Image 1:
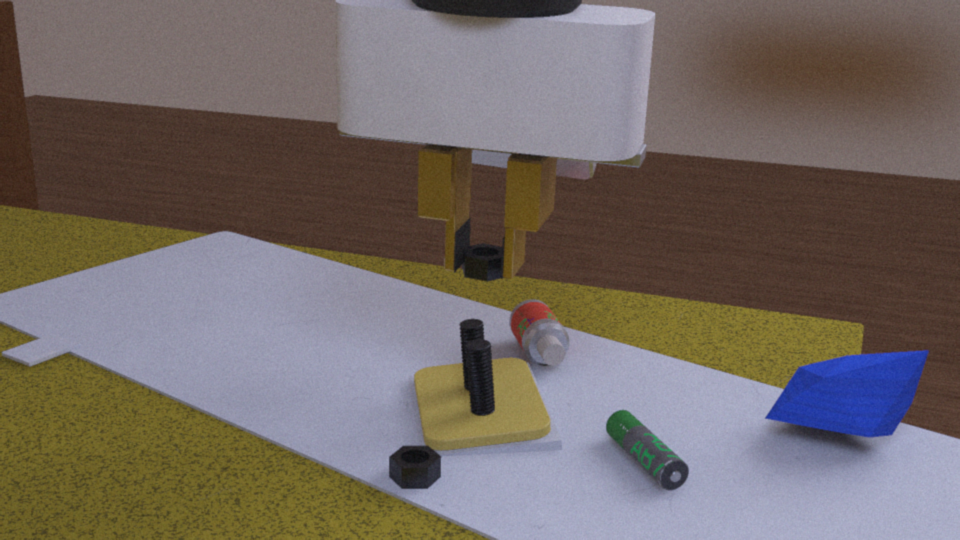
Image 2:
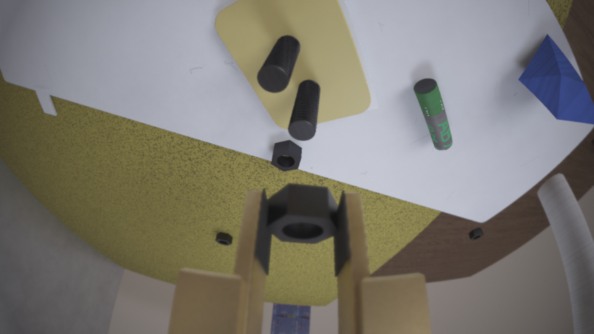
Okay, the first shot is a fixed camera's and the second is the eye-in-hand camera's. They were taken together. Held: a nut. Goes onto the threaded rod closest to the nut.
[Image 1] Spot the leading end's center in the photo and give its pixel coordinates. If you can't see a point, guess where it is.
x=484, y=272

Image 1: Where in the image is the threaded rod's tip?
x=478, y=343

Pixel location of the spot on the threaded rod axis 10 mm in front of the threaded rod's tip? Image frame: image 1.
x=476, y=323

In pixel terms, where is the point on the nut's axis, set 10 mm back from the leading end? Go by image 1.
x=485, y=251

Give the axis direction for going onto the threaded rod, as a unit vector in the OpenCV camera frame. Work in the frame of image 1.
[0.06, 0.94, 0.34]

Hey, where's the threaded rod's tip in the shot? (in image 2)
x=301, y=131

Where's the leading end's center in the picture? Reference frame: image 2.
x=303, y=201

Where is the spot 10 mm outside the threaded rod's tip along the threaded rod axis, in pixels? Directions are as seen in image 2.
x=298, y=148

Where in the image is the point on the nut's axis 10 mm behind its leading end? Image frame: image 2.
x=302, y=230

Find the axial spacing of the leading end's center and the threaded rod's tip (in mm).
34.2

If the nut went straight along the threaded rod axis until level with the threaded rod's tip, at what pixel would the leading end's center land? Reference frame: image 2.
x=313, y=129

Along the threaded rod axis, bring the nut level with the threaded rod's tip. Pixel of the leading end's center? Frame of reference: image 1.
x=489, y=342

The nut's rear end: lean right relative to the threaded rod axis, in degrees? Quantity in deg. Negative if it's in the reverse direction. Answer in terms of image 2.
6

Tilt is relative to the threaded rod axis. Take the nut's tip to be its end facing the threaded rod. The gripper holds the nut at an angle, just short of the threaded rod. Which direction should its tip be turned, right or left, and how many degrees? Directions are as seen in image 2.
Right, 6 degrees

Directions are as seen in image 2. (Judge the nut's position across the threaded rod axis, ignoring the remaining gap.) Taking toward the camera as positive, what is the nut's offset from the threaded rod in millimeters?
2.3 mm

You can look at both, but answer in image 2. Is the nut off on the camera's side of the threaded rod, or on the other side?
the camera's side

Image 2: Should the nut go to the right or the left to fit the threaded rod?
It should go to the left.

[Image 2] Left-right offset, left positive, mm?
-4.5 mm
